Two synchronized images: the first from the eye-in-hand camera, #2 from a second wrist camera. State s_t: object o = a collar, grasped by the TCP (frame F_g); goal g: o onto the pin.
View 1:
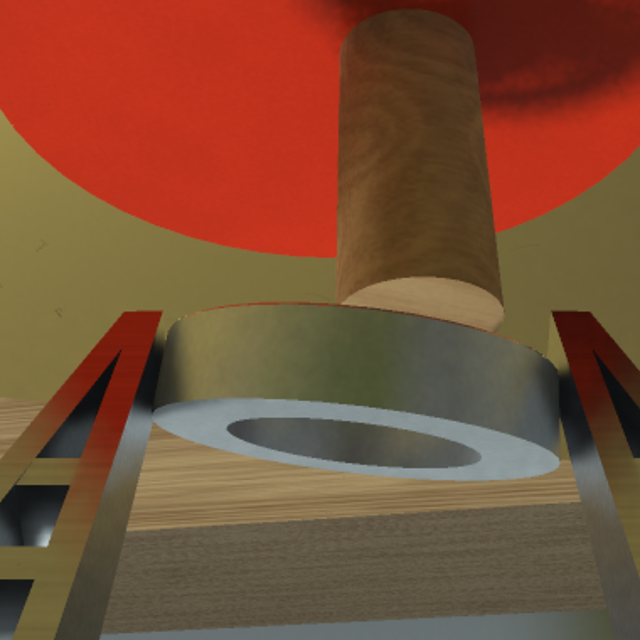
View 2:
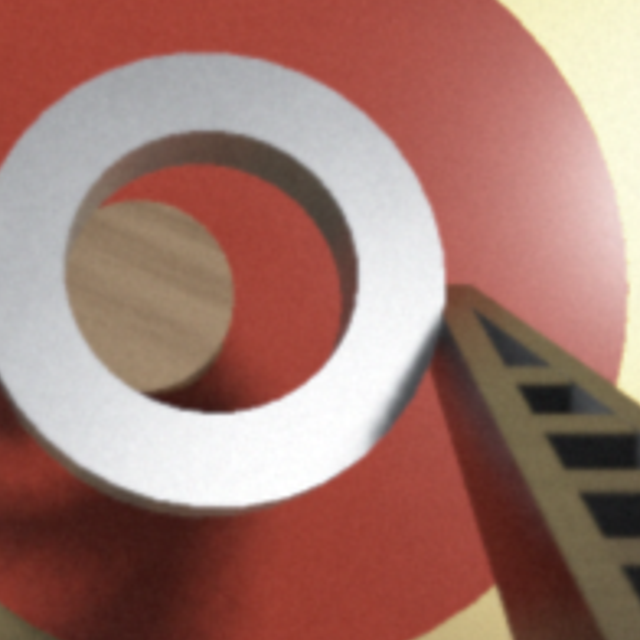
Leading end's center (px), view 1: (361, 360)
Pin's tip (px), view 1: (419, 319)
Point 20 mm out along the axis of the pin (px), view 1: (428, 496)
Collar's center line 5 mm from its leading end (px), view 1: (357, 405)
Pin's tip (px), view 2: (137, 295)
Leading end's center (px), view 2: (203, 294)
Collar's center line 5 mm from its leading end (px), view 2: (208, 280)
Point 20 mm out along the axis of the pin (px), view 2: (126, 278)
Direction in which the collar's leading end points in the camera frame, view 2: [-0.10, 0.27, 0.96]
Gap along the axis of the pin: 5.2 mm
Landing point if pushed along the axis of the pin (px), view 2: (203, 298)
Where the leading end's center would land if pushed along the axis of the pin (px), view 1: (361, 317)
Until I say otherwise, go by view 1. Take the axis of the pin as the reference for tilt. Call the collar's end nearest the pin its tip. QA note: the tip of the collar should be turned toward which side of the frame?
Left
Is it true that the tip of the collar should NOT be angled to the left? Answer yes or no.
no
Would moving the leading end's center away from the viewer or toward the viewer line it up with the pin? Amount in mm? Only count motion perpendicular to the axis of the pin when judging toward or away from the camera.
0.6 mm away
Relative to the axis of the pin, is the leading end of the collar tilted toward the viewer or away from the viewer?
Toward
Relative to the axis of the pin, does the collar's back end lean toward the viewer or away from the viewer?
Away
